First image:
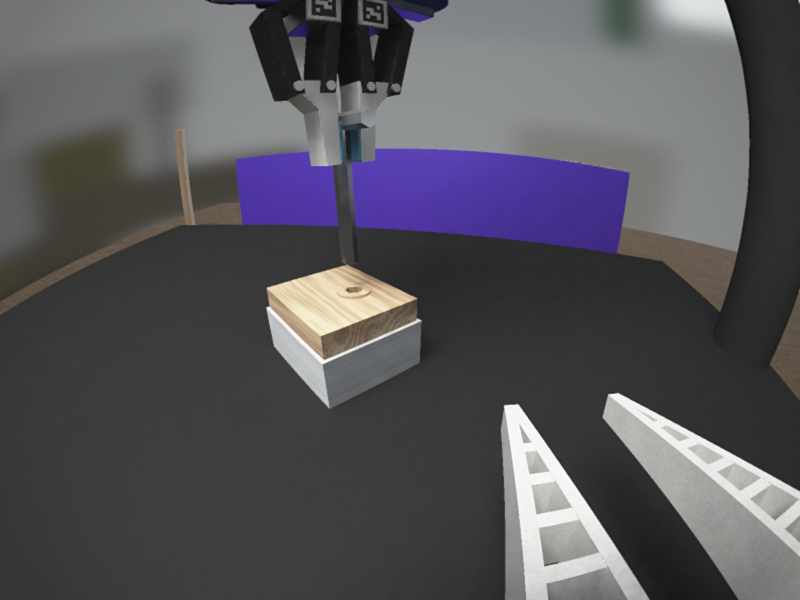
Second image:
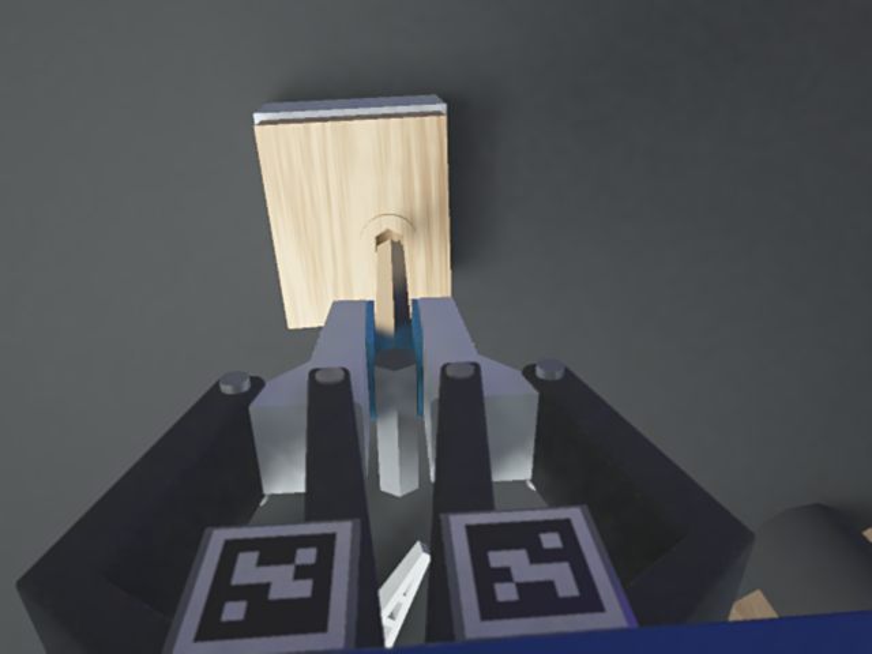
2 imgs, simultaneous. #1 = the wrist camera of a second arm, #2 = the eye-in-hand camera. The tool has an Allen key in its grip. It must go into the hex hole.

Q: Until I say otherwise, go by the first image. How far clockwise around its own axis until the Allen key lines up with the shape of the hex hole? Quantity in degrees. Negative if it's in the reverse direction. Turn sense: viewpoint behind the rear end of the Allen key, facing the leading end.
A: -2
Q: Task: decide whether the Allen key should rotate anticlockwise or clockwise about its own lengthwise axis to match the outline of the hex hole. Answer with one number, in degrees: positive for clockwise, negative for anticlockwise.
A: -2
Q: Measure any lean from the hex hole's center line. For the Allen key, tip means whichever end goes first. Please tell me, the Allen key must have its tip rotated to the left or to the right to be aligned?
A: To the left.
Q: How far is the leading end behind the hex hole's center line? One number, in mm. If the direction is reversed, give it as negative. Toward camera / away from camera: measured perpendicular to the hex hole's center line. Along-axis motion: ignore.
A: +1.9
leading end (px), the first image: (350, 262)
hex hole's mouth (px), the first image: (354, 288)
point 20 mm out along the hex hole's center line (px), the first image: (352, 254)
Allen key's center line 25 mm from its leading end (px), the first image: (346, 216)
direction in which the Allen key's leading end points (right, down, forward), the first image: [0.03, 0.89, 0.45]
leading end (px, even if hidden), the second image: (390, 252)
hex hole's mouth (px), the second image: (389, 243)
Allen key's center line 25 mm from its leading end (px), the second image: (392, 283)
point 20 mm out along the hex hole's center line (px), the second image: (392, 265)
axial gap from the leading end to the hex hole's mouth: 14.9 mm
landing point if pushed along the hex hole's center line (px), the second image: (388, 237)
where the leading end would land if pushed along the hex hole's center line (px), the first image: (351, 287)
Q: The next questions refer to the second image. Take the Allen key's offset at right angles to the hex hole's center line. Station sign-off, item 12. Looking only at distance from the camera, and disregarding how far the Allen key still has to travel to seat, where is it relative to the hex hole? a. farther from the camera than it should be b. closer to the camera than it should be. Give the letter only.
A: b
